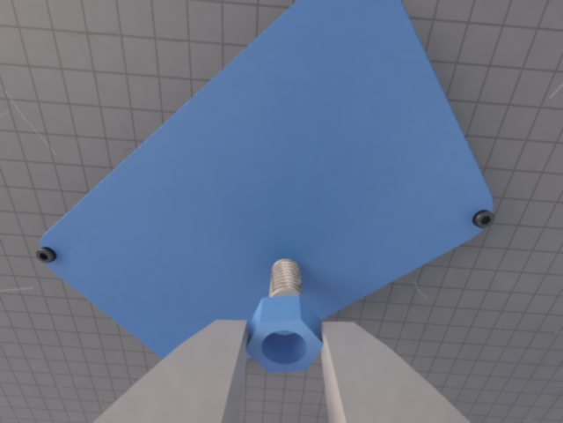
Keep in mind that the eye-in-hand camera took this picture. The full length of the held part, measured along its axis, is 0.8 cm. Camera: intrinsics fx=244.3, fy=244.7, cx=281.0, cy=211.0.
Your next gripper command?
It's lined up and straight, so push it straight on.
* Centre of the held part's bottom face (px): (284, 319)
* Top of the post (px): (285, 303)
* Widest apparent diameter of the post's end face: 33 px
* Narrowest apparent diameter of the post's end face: 26 px
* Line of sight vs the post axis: 41.6°
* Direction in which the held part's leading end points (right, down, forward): [0.02, -0.36, 0.93]
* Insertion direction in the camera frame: [0.02, -0.36, 0.93]
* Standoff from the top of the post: 0.0061 m
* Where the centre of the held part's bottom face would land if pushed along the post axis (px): (284, 303)
